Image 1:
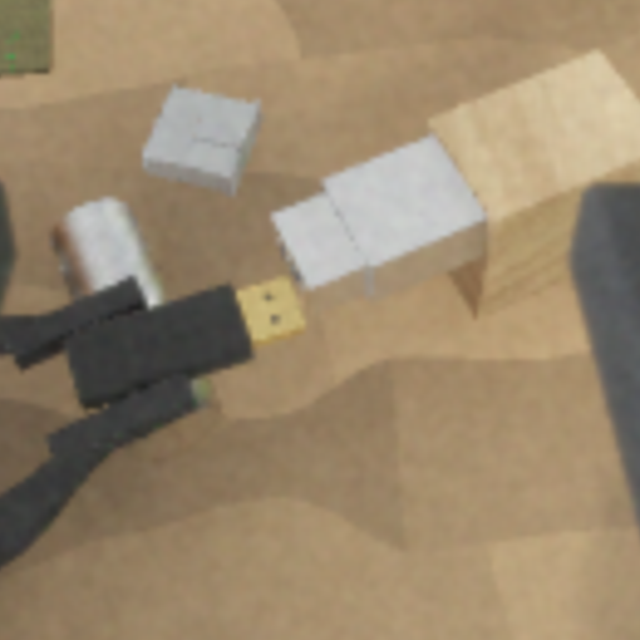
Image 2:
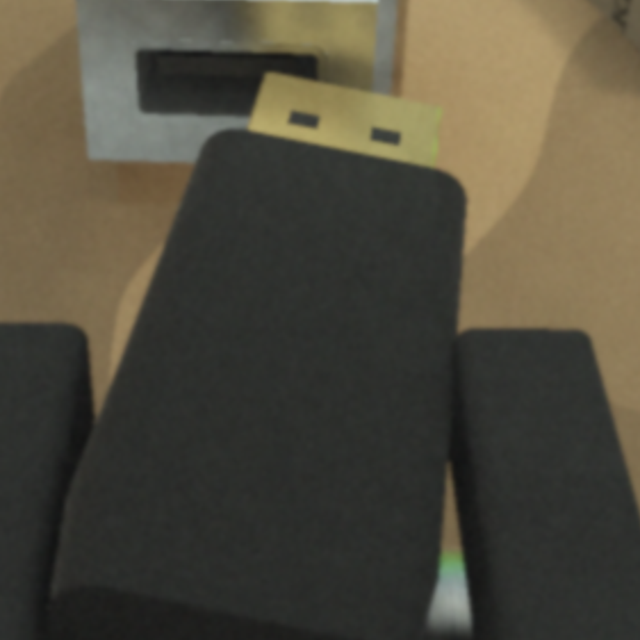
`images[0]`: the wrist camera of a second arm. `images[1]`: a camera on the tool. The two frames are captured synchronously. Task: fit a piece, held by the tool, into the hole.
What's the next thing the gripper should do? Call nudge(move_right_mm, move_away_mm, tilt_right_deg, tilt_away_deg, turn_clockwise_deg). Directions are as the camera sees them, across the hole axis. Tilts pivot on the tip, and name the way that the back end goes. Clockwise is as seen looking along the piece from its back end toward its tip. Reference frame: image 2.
nudge(-8.4, -0.6, 6, 0, -8)
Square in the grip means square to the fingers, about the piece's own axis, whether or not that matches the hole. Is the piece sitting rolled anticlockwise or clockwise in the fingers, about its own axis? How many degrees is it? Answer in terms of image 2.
clockwise, 7.7 degrees
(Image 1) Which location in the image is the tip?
[297, 303]
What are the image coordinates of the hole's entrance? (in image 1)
[291, 266]
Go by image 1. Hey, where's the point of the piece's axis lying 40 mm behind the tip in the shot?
[114, 361]
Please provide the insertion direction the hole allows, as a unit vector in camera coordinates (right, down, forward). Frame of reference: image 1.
[0.91, -0.38, 0.18]
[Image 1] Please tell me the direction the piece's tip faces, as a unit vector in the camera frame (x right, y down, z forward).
[0.95, -0.29, 0.14]
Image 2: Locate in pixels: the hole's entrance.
[226, 83]
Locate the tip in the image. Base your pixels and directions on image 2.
[347, 117]
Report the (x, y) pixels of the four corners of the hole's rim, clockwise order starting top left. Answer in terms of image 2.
[134, 48], [318, 53], [316, 118], [138, 113]
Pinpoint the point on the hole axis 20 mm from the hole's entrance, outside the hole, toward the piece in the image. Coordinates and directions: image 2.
[203, 244]
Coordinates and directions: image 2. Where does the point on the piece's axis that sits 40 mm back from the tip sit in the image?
[255, 529]
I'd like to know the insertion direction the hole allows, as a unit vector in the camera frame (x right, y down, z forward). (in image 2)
[0.04, -0.62, 0.78]
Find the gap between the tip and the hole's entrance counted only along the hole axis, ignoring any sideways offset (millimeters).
2.4 mm
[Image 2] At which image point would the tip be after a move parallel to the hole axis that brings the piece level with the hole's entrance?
[347, 100]
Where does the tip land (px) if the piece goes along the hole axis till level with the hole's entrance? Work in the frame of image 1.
[308, 299]
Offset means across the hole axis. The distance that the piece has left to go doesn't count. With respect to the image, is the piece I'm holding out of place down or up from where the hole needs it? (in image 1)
down
